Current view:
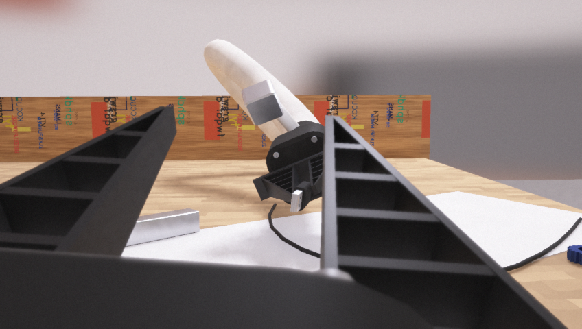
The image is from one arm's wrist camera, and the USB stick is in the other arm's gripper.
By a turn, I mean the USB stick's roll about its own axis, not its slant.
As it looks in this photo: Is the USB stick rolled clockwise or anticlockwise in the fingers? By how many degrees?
30° clockwise
